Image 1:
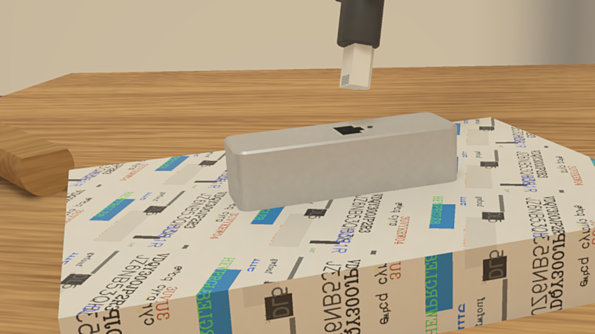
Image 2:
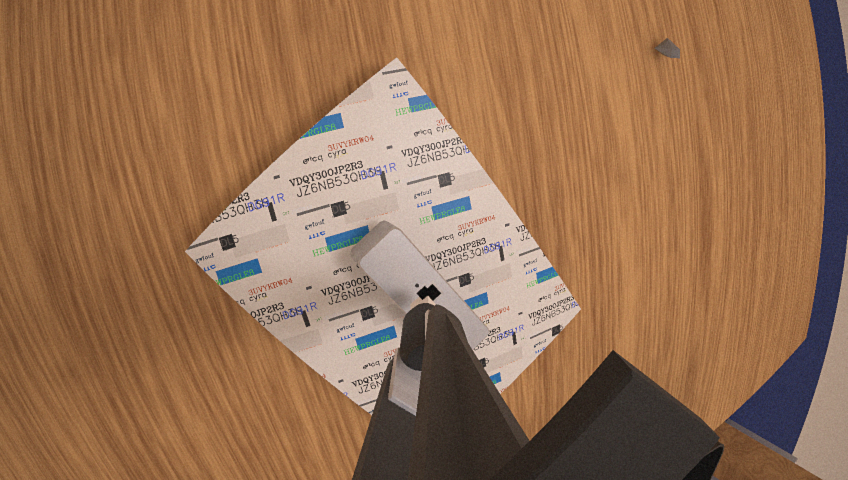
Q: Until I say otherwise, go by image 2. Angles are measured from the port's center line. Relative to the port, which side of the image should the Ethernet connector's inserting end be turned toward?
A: Left
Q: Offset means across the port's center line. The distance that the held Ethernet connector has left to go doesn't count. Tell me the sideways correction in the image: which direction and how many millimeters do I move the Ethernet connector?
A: Right, 8 mm
